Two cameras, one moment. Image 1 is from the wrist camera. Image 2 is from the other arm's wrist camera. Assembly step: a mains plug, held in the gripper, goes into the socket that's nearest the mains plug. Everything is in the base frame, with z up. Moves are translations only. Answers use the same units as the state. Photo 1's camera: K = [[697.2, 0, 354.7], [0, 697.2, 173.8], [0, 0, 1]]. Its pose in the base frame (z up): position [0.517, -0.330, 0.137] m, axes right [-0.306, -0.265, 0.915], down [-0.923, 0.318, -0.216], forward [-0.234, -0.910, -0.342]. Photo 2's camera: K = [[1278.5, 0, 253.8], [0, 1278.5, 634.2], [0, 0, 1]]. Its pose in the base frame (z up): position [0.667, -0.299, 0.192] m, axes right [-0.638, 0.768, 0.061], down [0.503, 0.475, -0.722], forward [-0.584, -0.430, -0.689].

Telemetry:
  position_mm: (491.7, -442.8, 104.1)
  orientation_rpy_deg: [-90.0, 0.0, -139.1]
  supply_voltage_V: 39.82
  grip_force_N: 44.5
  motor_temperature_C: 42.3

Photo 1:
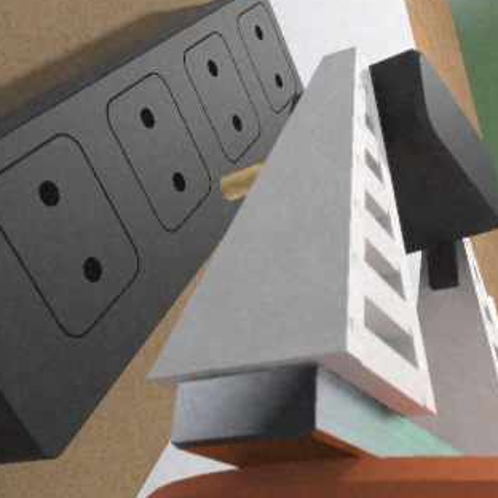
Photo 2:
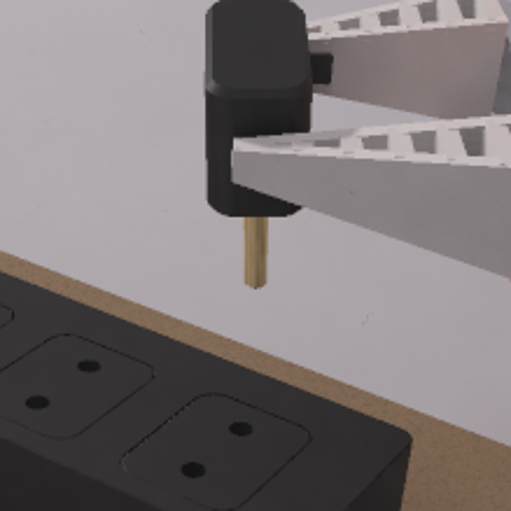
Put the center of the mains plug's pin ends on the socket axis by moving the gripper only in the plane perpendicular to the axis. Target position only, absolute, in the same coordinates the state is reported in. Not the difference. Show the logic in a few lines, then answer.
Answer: Now at (491.7, -442.8, 104.1)
Move by (3.7, -3.7, 0.0)
x: 491.7 + 3.7 = 495.4
y: -442.8 - 3.7 = -446.5
z: 104.1 + 0.0 = 104.1
Final answer: (495.4, -446.5, 104.1)
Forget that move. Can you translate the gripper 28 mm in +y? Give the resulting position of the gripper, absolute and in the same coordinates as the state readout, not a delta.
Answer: (491.7, -414.8, 104.1)
